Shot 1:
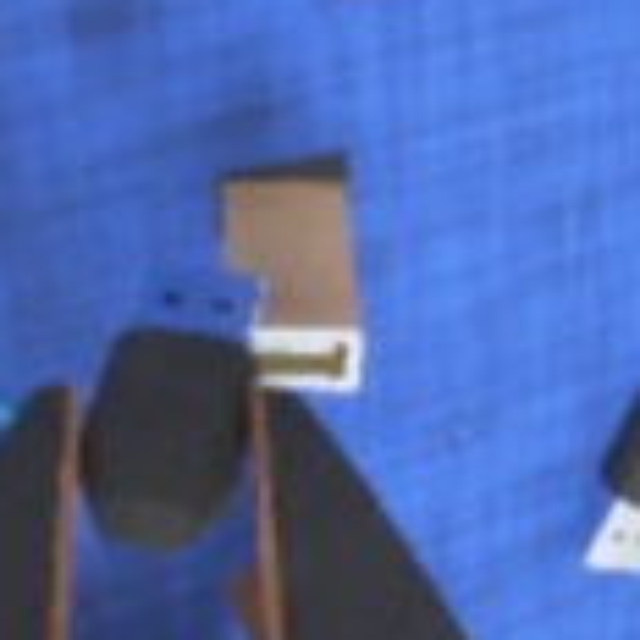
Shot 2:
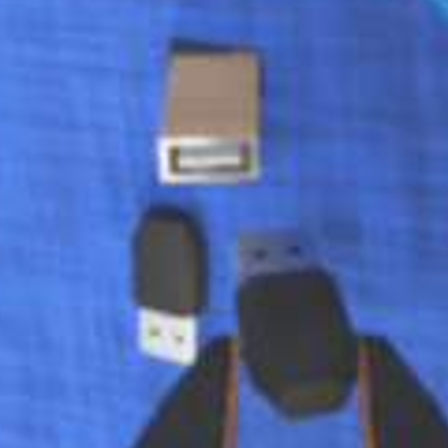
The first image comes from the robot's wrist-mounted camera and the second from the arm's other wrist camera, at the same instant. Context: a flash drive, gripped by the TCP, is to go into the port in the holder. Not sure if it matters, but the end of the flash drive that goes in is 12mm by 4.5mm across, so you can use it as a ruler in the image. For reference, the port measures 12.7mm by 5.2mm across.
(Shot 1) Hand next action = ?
Tilt the flash drive's rear end 9.0 deg to the right, pivoting on its tip. Shift the flash drive 8.9 mm to the right and 12.6 mm further from the camera. Then slide it straight in.
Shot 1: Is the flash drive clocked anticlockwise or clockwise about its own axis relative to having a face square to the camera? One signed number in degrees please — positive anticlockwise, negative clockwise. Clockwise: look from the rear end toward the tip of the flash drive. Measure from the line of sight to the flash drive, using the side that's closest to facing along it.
12.1
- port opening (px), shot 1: [290, 358]
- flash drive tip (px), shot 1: [206, 285]
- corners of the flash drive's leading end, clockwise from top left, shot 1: [150, 260], [263, 274], [262, 310], [150, 296]
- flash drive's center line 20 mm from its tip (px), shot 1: [169, 422]
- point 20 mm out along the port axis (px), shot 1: [298, 501]
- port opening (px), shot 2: [209, 159]
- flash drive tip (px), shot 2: [270, 241]
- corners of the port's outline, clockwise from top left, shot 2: [167, 145], [250, 143], [250, 173], [168, 174]
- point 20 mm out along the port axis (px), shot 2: [203, 241]
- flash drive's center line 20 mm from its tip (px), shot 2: [295, 332]
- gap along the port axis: 3.9 mm
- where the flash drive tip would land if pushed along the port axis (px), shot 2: [270, 225]
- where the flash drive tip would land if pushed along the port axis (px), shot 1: [207, 261]
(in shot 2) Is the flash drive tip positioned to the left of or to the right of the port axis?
right
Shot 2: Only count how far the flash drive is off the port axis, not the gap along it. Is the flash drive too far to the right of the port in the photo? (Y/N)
Y
